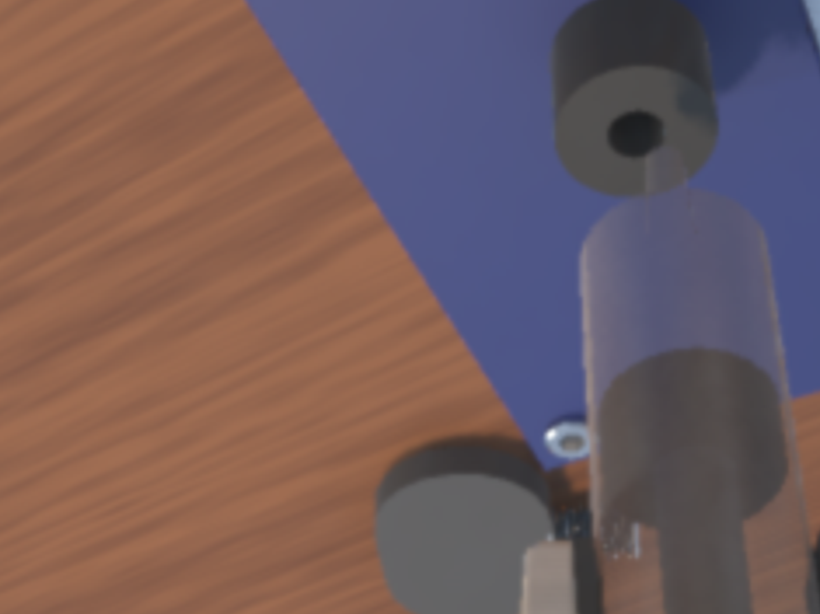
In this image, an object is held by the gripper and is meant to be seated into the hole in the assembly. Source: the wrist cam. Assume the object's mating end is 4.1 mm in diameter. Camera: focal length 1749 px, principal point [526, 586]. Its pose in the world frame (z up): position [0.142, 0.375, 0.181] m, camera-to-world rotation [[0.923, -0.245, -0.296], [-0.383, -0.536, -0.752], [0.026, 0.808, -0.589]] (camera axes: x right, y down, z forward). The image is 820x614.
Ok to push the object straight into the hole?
Not yet. Tilt the object's rear end 2 degrees to the far side, pivoting on its tip. Move the object 2 mm left and 2 mm to the far side. Then push it straight in.

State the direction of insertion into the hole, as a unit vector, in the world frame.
[0.00, 0.00, -1.00]

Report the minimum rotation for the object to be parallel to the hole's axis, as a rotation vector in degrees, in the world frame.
[2, 0, 0]

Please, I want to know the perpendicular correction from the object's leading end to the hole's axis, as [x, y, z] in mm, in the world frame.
[-2.6, -1.4, 0.0]

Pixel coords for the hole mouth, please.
[636, 134]

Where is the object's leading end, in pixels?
[663, 161]

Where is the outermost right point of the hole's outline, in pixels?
[665, 130]

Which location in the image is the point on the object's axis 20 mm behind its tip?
[679, 323]

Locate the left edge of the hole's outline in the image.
[606, 138]

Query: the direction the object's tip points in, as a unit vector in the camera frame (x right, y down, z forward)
[-0.01, -0.78, 0.62]

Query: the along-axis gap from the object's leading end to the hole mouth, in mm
6

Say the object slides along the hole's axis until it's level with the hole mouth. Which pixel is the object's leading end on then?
[658, 113]

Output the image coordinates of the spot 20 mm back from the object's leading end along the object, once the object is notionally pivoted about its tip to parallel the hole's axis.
[682, 330]
